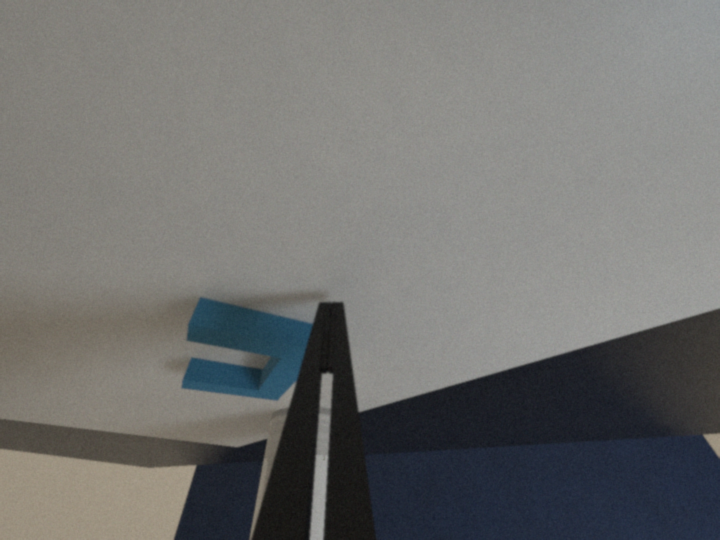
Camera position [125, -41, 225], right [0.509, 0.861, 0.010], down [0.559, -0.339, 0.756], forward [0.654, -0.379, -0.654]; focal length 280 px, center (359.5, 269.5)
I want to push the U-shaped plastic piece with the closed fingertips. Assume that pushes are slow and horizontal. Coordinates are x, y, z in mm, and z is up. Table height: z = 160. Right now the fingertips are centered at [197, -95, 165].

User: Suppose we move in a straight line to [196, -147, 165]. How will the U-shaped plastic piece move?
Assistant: It slides, and turns counterclockwise by about 20° (seen from above).
